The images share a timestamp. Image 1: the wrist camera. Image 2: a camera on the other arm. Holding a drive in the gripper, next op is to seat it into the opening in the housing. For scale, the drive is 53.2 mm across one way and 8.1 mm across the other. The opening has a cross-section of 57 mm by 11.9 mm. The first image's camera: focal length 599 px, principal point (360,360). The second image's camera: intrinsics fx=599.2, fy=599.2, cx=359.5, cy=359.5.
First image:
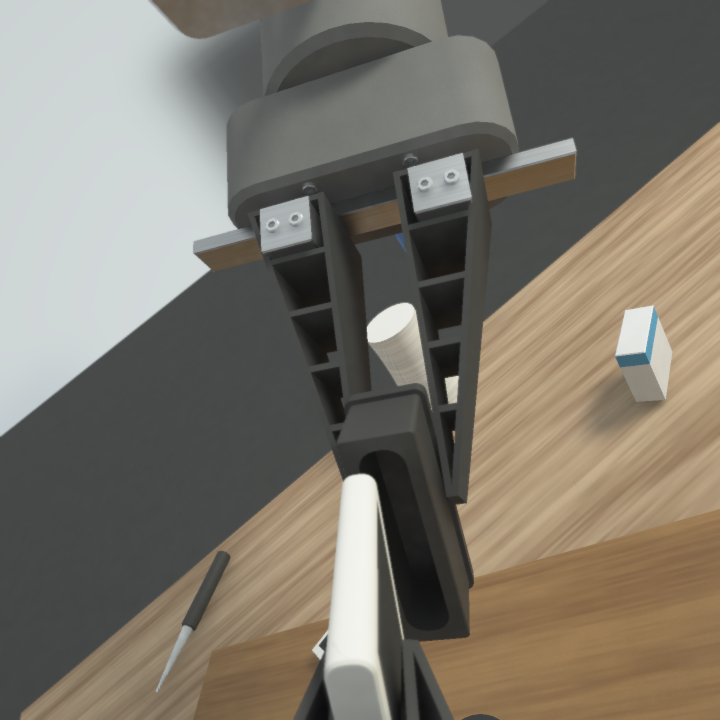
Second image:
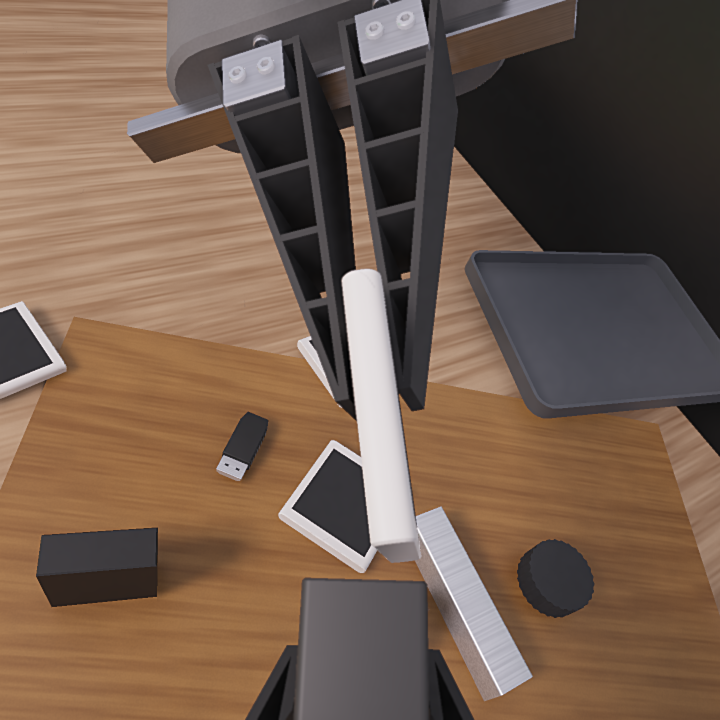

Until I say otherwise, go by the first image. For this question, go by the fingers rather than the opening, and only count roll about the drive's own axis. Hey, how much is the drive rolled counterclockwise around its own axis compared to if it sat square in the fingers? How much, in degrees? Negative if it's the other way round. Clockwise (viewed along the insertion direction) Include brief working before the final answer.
Across its leading end, its midline runs from (360,567) to (388,564)
Square in the fingers, that would run from (360,565) to (388,566)
So it's rolled about 9° counterclockwise
Final answer: +9
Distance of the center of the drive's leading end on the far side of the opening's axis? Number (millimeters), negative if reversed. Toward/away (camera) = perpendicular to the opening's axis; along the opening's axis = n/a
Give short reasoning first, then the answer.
The first image: leading end at (374,565), opening at (406,545)
The second image: leading end at (400,554), opening at (364,586)
Let g be the gap along the axis, d the offset away from the first image's camera, and s the offset to the right in the first image
s ≈ -7.0 mm
In the first image it looks 5.9 mm out along the axis: 0.63 g + 0.77 d + 0.03 s = 5.9
In the second image it looks 6.5 mm out along the axis: 1.0 g - 0.03 d - 0.01 s = 6.5
Solving: g = 6.5 mm, d = 2.6 mm
Final answer: +2.6
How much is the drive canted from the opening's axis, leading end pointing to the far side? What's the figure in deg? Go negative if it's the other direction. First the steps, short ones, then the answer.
Leading end at (374,565)
30 mm back along its center line: (374,664)
If it were straight, that would be at (355,667)
The difference has a component of 5.2 px to the near side
At about 3.57 px/mm, that's 5.2 / 3.57 = 1.5 mm
Its rear end leans asin(1.5 / 30) = 3° that way, so its leading end points to the far side
Final answer: +3
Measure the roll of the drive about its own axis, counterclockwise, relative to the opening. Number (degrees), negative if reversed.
-6
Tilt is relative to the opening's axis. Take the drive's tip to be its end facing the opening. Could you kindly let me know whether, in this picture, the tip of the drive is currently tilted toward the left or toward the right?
The tip is tilted toward the left.
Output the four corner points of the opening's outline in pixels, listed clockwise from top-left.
(354,454), (401,447), (452,628), (409,632)
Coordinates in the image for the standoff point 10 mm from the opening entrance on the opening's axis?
(402,573)
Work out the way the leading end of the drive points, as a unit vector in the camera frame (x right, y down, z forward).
[0.02, -0.34, 0.94]
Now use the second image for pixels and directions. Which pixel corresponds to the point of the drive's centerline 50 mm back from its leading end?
(373,339)
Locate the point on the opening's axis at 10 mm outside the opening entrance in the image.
(365,536)
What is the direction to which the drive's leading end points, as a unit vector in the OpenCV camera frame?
[0.11, 0.92, -0.38]
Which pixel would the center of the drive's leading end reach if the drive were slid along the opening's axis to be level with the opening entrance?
(400,587)
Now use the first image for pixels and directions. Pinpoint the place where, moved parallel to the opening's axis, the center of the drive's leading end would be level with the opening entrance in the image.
(377,548)
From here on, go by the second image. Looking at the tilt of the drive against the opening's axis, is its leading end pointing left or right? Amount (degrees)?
Right, 8°
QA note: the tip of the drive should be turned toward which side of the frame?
Left
